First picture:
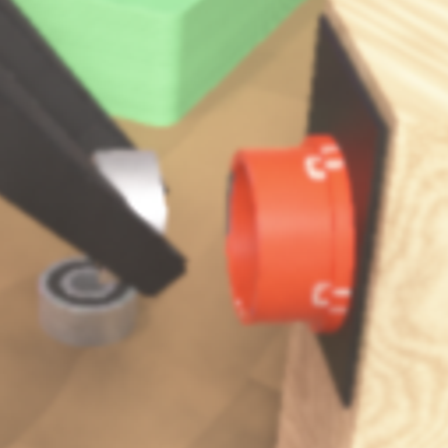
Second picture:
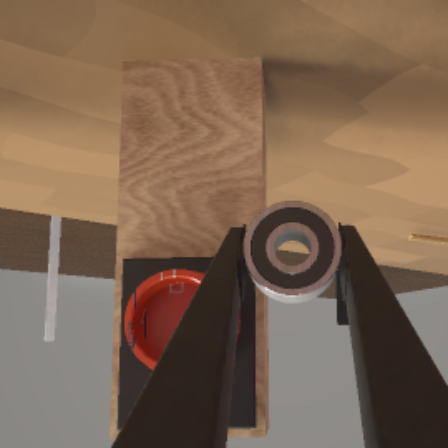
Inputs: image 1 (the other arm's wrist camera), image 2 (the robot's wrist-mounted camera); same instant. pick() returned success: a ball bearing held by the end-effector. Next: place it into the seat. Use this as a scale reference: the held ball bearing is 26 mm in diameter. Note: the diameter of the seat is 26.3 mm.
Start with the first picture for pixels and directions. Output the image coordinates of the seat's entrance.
(241, 237)
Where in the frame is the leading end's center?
(155, 214)
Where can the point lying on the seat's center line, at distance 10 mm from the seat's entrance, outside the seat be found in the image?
(185, 239)
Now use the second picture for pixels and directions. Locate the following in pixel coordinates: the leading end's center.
(292, 257)
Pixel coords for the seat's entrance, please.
(176, 320)
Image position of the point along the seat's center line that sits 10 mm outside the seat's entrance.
(168, 317)
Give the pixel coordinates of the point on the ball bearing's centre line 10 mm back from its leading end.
(292, 248)
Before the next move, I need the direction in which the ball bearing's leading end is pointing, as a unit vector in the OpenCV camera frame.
[0.02, 0.19, 0.98]
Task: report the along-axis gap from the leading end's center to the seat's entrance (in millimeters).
9.9 mm
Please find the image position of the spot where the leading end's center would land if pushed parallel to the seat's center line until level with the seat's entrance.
(292, 264)
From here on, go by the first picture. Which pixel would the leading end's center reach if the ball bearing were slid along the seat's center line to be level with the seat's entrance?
(204, 213)
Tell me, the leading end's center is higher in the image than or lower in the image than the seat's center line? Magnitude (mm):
Higher, 4.7 mm
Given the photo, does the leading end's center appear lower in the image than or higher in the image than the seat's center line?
Higher
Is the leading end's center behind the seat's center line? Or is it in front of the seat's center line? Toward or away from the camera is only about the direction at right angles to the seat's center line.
Behind
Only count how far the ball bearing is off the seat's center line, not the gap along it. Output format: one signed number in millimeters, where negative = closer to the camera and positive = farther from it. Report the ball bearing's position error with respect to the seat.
38.4
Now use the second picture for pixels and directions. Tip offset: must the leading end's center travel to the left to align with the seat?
Yes
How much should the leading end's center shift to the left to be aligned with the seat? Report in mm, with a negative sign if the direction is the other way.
34.8
